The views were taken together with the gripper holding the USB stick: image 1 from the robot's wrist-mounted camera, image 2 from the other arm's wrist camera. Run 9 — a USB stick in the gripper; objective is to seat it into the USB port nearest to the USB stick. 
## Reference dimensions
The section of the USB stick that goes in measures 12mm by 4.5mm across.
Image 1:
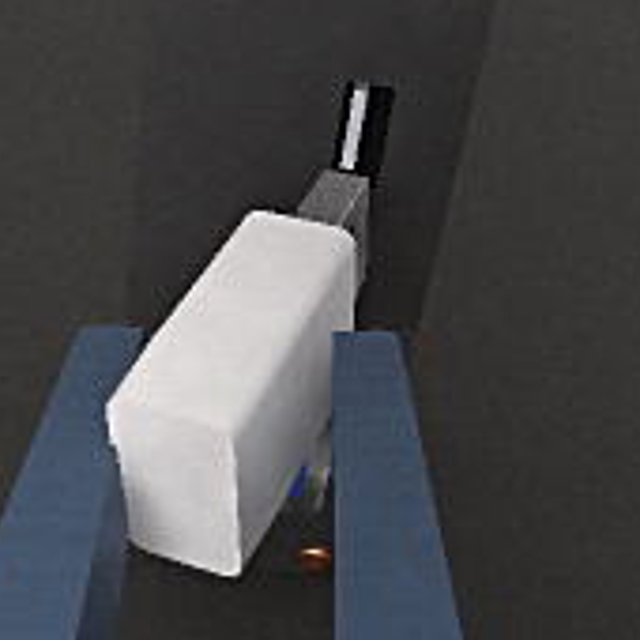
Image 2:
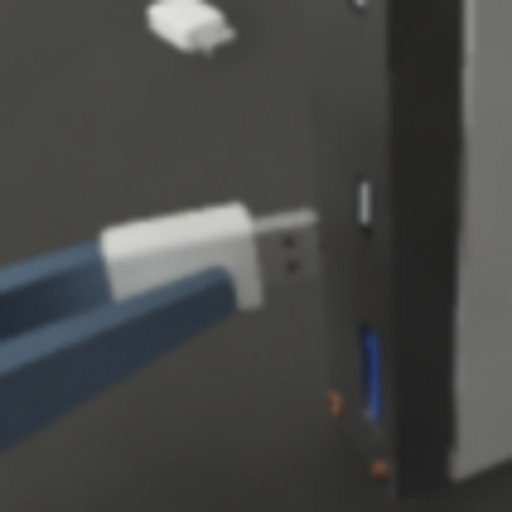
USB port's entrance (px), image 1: x=361, y=136
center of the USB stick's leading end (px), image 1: x=345, y=224
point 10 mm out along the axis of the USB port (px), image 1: x=350, y=190
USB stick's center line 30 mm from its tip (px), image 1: x=219, y=425
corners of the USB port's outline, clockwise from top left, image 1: x=346, y=79, x=396, y=88, x=375, y=190, x=328, y=181
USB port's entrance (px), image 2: x=364, y=207
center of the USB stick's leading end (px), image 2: x=318, y=242
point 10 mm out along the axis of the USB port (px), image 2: x=314, y=223
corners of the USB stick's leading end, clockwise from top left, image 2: x=312, y=208, x=318, y=220, x=323, y=276, x=318, y=264
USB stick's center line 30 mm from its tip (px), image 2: x=155, y=273
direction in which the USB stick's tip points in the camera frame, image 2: [0.96, -0.19, 0.22]
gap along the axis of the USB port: 9.5 mm
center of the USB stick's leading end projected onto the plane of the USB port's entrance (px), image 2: x=365, y=227
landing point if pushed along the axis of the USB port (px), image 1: x=357, y=171

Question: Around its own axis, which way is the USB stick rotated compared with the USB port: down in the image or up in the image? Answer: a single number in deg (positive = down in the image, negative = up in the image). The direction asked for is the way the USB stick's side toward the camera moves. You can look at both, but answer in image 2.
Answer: -8.0

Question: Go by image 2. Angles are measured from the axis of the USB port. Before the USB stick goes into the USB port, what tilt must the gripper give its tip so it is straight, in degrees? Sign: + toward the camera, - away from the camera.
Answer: -9.3°

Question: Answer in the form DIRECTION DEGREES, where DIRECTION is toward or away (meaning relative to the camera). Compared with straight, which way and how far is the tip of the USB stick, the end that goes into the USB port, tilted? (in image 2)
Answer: toward 9.3

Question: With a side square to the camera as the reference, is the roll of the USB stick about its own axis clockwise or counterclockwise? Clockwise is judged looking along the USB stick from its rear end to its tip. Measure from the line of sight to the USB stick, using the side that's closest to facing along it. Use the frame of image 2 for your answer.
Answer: clockwise

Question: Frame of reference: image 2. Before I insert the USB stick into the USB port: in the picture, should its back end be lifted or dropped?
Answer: Dropped

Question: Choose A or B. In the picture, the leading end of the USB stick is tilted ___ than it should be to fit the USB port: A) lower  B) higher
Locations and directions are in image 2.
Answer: A

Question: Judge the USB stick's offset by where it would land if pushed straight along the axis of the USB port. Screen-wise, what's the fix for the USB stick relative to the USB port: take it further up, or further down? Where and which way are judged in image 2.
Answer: Take it further up on the screen.

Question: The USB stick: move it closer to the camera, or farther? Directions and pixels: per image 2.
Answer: Closer

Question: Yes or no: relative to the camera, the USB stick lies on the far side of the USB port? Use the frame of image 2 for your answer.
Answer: Yes
